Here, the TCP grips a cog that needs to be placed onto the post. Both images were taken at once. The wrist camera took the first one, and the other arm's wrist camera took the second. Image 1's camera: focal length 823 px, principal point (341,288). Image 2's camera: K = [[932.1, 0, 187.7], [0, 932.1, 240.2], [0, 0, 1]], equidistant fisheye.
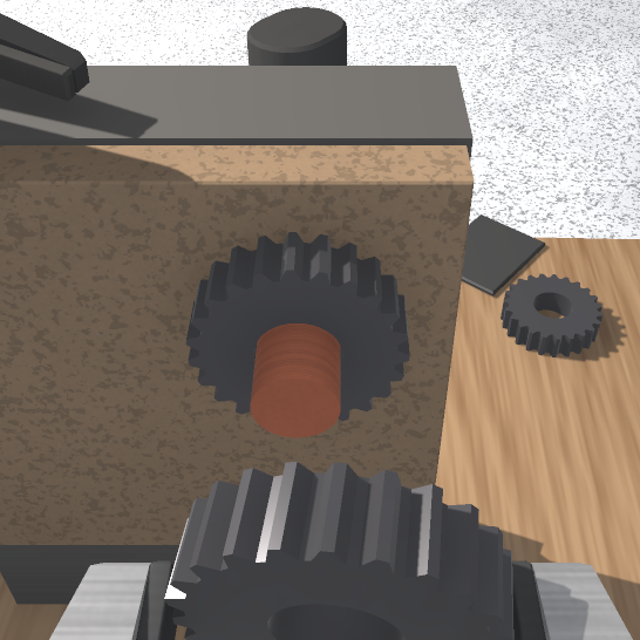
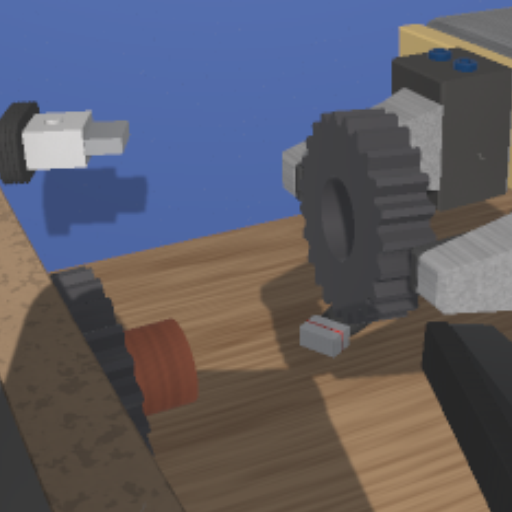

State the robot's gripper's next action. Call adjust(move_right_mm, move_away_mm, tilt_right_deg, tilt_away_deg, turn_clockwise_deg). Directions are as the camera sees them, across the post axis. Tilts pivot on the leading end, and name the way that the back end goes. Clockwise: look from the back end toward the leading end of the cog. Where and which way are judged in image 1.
adjust(-6.4, 12.4, 7, -4, 0)
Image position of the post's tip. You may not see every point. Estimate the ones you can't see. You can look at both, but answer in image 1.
(295,409)
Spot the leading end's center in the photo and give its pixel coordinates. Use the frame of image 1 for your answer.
(346,552)
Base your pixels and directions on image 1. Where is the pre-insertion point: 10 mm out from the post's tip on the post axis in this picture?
(292,470)
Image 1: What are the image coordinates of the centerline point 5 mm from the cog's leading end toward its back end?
(340,601)
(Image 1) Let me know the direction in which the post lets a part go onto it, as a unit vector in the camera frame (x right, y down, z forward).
[0.00, -0.66, 0.75]
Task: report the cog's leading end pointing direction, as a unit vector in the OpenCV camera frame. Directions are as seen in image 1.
[0.13, -0.71, 0.70]
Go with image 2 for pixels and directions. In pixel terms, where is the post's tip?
(181,360)
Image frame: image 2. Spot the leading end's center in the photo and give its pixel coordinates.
(337,218)
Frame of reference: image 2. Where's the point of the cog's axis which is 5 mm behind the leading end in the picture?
(367,215)
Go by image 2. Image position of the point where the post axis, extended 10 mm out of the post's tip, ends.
(246,341)
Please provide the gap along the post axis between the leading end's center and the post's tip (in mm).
28.9 mm
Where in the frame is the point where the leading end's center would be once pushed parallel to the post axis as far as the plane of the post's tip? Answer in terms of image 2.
(157,264)
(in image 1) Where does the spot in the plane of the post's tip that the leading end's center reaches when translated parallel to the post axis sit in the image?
(345,346)
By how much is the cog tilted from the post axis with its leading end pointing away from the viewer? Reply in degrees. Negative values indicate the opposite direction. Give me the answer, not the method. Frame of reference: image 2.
4.1
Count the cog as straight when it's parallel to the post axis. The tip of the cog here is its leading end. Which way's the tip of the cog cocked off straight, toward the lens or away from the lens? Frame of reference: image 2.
Away
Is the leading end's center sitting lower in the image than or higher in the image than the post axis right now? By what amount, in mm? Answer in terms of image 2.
higher, 13.9 mm
